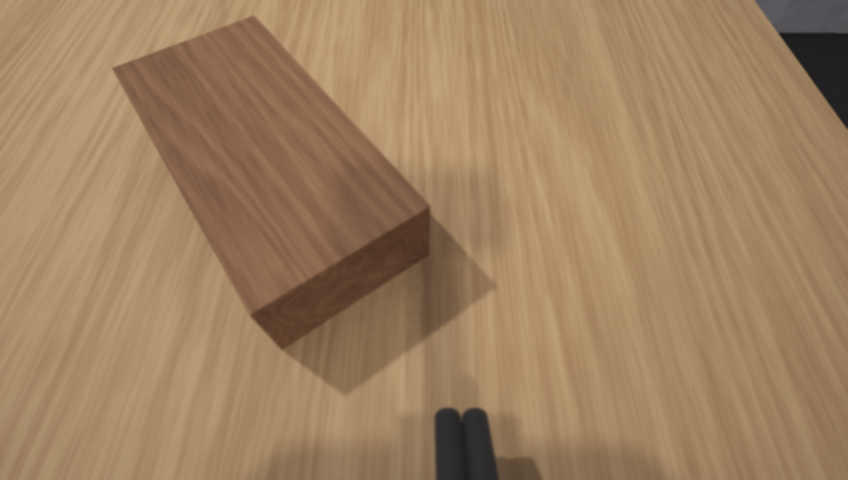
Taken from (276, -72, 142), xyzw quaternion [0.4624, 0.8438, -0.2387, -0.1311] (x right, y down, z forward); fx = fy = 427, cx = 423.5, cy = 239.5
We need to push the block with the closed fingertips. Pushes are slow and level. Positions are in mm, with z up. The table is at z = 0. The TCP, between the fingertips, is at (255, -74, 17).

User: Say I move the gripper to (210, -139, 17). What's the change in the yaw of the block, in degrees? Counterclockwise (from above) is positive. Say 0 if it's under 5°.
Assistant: 8

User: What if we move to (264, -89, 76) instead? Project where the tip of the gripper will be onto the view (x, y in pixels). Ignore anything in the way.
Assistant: (370, 358)

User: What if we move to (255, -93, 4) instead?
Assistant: (404, 394)

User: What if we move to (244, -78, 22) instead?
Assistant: (467, 375)
